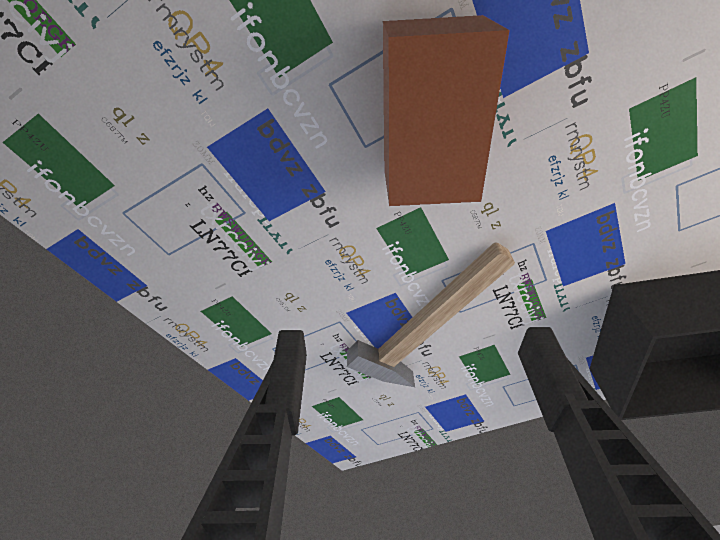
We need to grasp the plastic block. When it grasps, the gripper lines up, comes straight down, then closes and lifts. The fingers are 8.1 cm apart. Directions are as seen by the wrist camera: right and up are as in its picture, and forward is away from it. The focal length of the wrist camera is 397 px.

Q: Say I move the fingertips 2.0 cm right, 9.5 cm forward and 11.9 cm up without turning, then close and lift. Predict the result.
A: It's held firmly, and lifts cleanly.

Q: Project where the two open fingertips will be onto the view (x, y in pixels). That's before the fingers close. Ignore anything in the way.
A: (359, 120) and (491, 119)

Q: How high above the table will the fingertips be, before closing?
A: 3.7 cm

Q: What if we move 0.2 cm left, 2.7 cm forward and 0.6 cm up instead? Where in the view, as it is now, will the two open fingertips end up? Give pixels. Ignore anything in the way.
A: (308, 319) and (491, 317)

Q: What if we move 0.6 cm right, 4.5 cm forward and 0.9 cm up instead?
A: (331, 308) and (496, 306)

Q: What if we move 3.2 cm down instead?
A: (305, 429) and (521, 426)

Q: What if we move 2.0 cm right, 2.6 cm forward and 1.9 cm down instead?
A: (358, 376) and (542, 373)

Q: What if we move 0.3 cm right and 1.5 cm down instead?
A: (312, 383) and (528, 381)

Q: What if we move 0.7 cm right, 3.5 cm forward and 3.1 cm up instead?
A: (331, 262) and (506, 260)

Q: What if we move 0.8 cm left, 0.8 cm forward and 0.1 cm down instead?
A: (288, 341) and (493, 338)

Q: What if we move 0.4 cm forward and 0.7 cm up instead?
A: (306, 322) and (517, 320)
